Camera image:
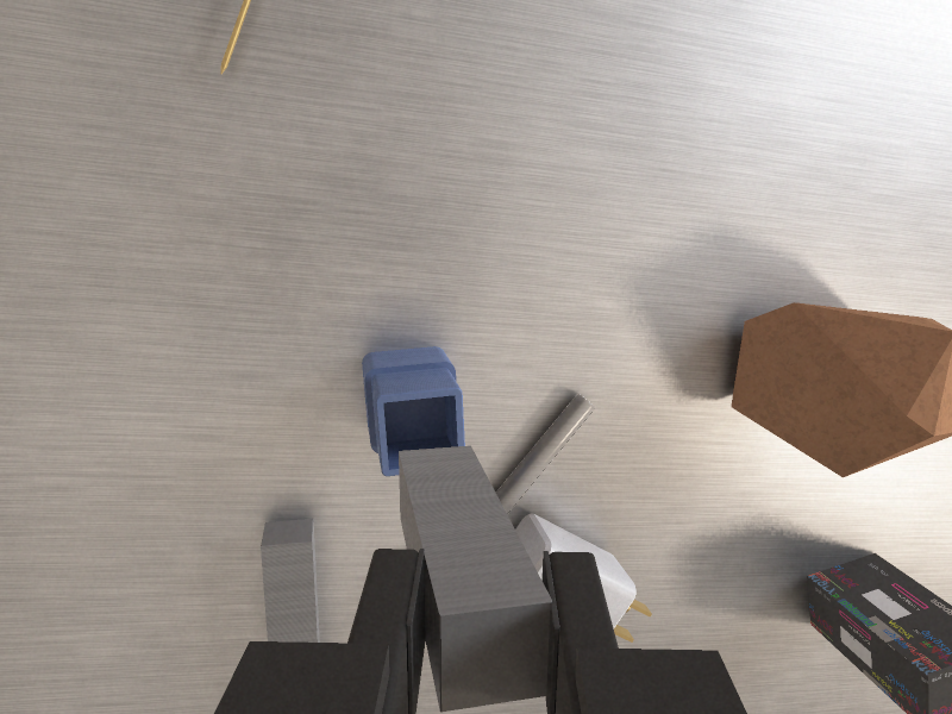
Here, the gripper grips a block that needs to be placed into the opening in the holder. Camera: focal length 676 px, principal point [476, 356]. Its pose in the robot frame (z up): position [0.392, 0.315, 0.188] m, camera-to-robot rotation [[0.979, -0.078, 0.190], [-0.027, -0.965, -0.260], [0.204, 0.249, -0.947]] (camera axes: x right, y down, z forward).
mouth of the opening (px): [422, 432]
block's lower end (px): [435, 481]
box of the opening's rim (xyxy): [383, 395, 458, 469]
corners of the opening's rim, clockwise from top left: [383, 402], [455, 395], [458, 461], [389, 469]
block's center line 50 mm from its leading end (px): [478, 606]
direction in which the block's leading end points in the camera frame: [-0.20, -0.25, 0.95]
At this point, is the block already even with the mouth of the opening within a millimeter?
no
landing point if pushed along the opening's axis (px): [414, 420]
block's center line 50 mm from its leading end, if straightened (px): [478, 606]
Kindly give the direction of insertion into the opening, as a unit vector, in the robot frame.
[0.00, 0.00, -1.00]
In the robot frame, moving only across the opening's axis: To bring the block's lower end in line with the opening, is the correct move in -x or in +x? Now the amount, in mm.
+x, 2 mm
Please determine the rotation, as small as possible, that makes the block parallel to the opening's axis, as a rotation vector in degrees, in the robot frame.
[0, 0, 0]
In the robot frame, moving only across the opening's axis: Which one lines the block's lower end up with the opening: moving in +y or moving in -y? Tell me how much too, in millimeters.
-y, 4 mm
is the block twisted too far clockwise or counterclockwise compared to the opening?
clockwise
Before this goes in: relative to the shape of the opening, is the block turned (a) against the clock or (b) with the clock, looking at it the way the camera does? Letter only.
b
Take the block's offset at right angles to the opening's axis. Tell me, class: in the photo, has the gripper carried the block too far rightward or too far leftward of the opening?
It has carried it too far leftward.
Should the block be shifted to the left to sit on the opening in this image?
No
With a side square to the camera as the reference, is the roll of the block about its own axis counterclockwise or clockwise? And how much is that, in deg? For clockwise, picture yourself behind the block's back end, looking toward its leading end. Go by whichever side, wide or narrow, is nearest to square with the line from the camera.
clockwise, 17°
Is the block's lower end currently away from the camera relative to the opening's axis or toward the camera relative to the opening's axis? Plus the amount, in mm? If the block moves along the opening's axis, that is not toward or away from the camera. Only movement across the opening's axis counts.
toward, 4 mm
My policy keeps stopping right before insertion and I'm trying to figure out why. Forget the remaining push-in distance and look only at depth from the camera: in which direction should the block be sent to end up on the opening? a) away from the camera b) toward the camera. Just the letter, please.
a
